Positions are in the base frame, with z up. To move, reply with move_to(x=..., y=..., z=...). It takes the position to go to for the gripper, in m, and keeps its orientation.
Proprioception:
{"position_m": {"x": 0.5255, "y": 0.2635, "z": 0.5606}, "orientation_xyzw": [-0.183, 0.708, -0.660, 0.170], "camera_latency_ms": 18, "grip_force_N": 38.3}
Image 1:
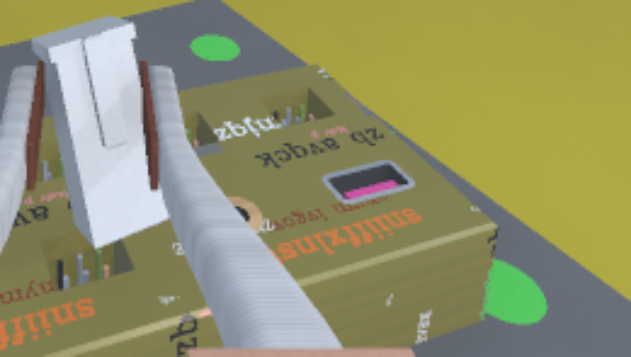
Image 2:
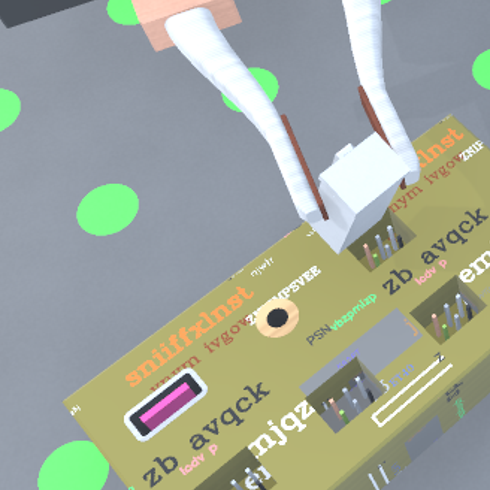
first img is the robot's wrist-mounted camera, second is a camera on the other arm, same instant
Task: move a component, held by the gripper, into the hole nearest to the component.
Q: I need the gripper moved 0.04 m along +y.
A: move_to(x=0.5255, y=0.3035, z=0.5606)

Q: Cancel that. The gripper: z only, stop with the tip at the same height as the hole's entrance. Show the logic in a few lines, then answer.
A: Now at {"x": 0.5255, "y": 0.2635, "z": 0.5606}
Move by {"x": 0.0000, "y": 0.0000, "z": -0.0076}
x: 0.5255 + 0.0000 = 0.5255
y: 0.2635 + 0.0000 = 0.2635
z: 0.5606 - 0.0076 = 0.5530
So: move_to(x=0.5255, y=0.2635, z=0.5530)
